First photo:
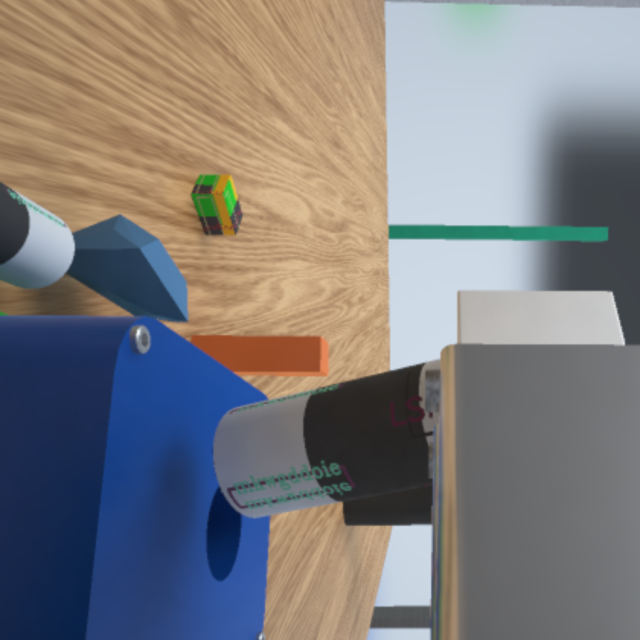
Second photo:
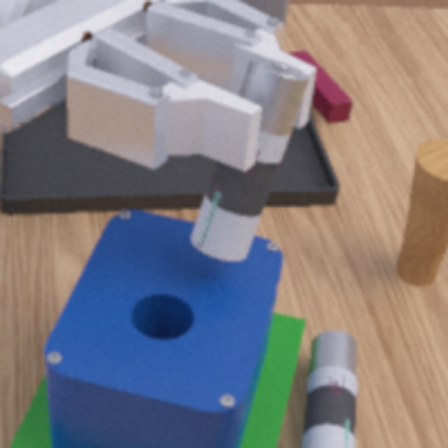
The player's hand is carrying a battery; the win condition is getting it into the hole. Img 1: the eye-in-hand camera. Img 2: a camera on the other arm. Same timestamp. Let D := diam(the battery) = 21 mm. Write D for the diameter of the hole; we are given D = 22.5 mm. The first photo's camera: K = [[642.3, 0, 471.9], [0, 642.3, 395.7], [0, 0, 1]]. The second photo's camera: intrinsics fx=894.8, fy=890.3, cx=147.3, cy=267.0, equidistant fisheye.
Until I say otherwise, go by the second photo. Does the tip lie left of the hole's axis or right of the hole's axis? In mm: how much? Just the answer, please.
Right, 18 mm
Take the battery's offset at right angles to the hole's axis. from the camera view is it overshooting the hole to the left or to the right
to the right
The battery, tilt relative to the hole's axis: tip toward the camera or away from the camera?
Toward
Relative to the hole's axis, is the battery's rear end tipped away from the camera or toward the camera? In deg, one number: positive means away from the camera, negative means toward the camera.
17
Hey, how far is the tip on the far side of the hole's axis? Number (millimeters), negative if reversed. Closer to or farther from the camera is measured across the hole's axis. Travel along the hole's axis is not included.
25
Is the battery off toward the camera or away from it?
away
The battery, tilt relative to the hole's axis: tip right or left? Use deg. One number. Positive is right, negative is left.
-12
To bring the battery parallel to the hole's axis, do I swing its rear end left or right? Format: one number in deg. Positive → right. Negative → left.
-12
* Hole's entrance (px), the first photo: (225, 529)
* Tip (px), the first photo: (248, 462)
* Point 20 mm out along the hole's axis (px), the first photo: (314, 529)
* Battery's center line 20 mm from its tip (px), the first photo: (344, 441)
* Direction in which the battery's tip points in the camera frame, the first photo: [-0.94, 0.21, 0.26]
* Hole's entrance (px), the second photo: (162, 316)
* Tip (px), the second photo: (218, 247)
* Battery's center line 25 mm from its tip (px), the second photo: (240, 185)
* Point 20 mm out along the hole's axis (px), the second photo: (165, 275)
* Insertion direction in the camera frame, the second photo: [-0.03, 0.73, 0.69]
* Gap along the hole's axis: 13 mm
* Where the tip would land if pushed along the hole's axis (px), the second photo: (215, 272)
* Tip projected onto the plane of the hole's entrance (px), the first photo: (179, 462)
